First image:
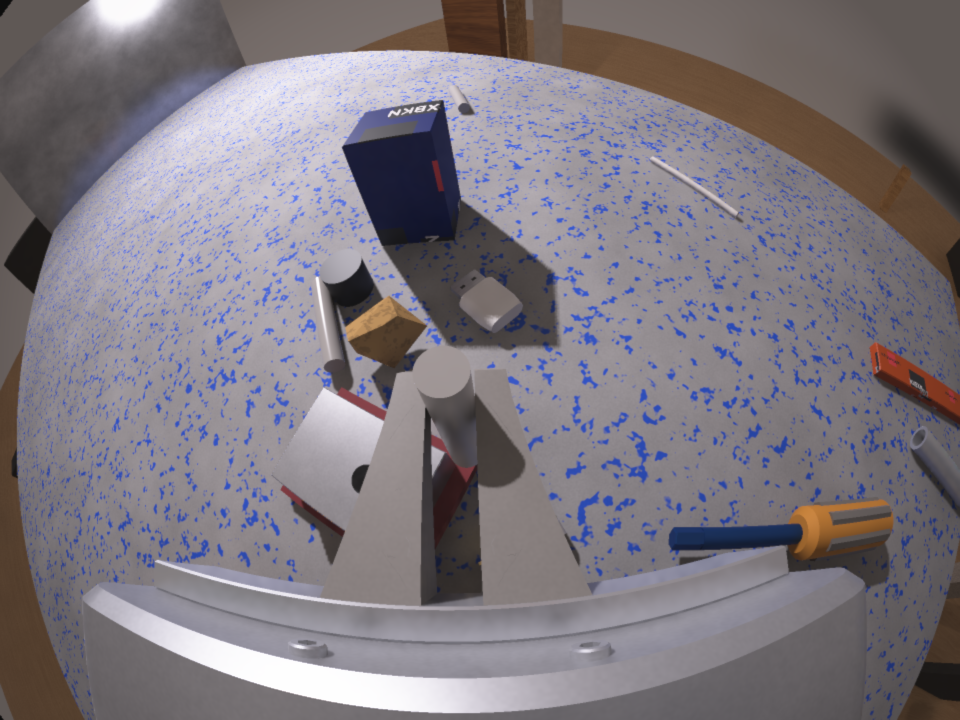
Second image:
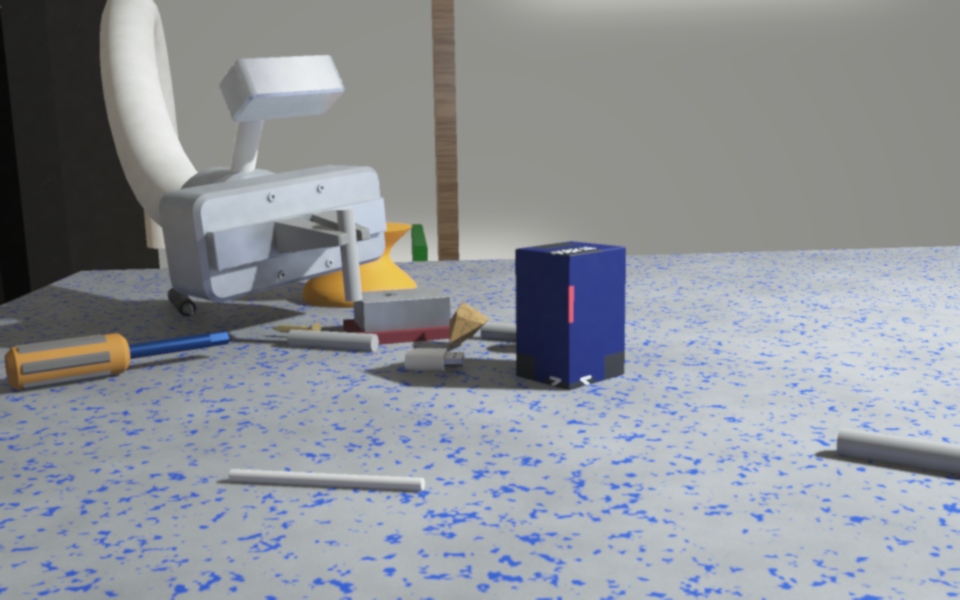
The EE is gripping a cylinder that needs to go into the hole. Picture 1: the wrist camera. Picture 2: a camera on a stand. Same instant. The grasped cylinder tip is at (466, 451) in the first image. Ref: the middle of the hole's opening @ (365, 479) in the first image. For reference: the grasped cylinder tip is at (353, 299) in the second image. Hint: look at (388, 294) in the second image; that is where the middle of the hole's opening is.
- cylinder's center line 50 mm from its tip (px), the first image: (441, 372)
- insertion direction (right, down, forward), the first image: [0.08, 0.46, 0.88]
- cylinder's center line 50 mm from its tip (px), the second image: (344, 209)
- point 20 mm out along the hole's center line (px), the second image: (387, 260)
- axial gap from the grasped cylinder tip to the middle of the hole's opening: 2 mm
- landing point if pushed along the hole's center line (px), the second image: (353, 304)
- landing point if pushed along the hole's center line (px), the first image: (468, 453)
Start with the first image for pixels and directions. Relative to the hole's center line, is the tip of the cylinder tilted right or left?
left
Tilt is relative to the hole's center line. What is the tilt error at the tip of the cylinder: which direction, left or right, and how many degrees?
Left, 4°
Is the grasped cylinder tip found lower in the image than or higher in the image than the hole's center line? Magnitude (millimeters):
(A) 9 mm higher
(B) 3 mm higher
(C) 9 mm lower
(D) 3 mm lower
A
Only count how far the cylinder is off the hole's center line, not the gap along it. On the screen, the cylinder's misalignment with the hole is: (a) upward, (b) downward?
(a) upward
